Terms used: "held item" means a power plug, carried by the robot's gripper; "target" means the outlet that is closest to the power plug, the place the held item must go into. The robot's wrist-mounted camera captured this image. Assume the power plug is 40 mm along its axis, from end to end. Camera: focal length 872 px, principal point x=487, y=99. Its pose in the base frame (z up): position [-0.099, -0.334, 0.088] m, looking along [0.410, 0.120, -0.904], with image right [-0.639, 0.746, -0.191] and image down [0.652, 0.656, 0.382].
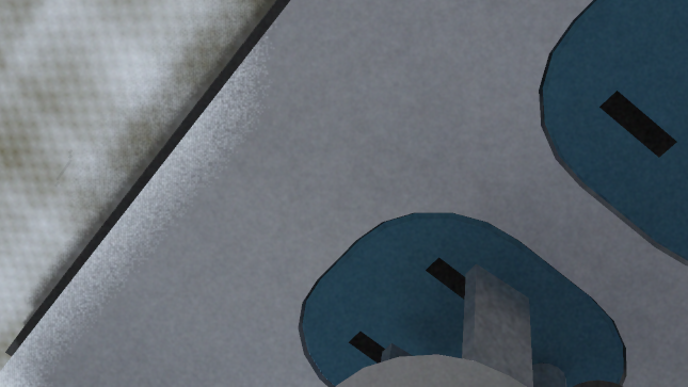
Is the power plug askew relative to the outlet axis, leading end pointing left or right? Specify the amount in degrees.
7° left
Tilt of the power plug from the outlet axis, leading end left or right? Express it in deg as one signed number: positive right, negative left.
-7
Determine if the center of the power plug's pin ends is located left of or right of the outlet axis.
right
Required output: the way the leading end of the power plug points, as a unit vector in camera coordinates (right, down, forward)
[0.01, -0.49, 0.87]
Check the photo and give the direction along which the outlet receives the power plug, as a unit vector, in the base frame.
[0.00, -0.08, -1.00]
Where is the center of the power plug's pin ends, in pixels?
x=495, y=348
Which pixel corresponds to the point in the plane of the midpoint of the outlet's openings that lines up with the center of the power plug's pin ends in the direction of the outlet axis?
x=497, y=340
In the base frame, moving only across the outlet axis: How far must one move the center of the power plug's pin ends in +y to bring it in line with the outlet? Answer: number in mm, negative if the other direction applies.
-1.7
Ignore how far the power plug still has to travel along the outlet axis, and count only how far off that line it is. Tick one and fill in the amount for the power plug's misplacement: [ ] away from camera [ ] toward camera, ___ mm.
Toward camera, 2.4 mm
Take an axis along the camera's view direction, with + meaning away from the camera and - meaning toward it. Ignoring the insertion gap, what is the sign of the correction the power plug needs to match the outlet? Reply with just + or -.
+
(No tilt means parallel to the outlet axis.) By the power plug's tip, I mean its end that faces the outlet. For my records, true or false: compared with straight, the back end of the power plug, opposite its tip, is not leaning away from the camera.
False
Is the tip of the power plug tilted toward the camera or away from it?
toward
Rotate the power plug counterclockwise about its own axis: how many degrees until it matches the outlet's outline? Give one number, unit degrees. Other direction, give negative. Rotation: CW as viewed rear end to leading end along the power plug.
0
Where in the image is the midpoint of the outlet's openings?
x=459, y=351
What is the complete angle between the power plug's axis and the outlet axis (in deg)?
8
